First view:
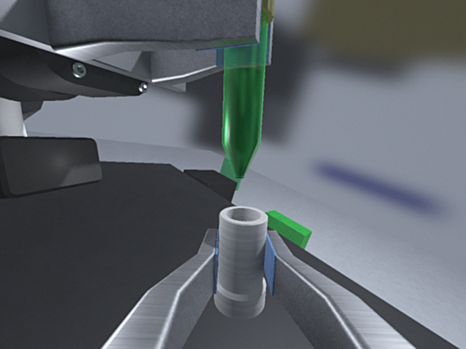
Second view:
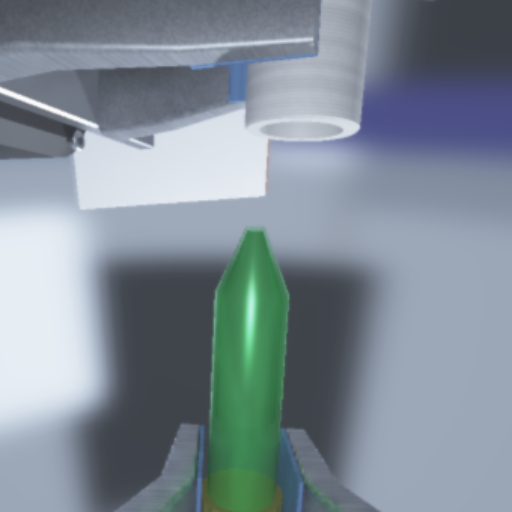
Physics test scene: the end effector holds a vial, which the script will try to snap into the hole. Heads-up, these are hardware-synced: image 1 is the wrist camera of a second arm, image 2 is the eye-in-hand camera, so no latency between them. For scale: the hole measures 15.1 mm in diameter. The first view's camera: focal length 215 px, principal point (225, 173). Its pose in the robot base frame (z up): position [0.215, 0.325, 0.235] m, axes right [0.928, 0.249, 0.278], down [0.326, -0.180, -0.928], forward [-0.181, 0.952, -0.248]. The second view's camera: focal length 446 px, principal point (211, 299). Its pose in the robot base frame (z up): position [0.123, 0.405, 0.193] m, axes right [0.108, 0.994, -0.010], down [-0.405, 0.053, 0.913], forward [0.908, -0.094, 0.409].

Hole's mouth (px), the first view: (243, 214)
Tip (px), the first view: (239, 177)
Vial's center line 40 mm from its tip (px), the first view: (244, 65)
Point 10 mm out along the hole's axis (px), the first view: (244, 191)
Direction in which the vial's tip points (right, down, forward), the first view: [-0.03, 0.98, 0.20]
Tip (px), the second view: (255, 226)
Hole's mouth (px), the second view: (300, 130)
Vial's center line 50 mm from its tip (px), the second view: (242, 472)
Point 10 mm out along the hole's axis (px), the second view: (296, 187)
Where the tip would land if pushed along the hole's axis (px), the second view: (261, 128)
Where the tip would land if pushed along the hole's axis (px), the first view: (237, 220)
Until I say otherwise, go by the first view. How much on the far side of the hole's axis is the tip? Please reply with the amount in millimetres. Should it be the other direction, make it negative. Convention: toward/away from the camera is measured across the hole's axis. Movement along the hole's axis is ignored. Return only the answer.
-6.8
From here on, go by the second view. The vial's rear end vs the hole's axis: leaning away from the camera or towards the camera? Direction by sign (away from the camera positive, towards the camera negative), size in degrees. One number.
0
